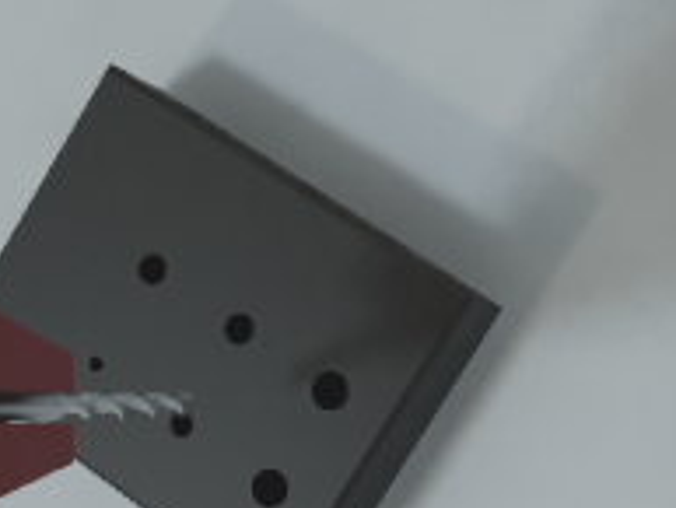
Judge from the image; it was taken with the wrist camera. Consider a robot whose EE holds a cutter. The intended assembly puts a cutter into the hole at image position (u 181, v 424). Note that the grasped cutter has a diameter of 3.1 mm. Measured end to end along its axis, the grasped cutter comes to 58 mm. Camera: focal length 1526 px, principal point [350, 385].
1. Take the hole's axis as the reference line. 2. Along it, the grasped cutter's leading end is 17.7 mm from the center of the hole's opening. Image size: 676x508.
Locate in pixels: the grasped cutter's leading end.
[187, 404]

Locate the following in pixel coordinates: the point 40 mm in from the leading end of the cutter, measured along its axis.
[13, 408]

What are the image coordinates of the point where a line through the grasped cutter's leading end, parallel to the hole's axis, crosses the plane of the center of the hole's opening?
[236, 407]

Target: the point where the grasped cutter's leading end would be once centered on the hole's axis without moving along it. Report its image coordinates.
[127, 423]

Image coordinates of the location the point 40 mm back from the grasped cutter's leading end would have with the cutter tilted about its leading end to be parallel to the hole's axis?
[38, 395]

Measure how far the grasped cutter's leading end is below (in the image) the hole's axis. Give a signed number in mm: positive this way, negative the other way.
-3

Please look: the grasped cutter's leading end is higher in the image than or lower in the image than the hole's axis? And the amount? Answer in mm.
Higher, 3 mm

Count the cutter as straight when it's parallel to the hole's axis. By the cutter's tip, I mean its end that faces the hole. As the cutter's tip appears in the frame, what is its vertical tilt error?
Tip tilted up

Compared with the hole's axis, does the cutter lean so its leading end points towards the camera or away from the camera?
Towards

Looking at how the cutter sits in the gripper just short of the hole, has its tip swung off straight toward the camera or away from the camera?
Its tip has swung 5° toward the camera.

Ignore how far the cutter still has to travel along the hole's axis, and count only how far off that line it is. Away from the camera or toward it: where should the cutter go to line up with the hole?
Away from it

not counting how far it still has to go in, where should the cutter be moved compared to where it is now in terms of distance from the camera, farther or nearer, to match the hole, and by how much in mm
farther, 9 mm

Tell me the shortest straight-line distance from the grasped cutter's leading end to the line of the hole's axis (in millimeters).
9 mm
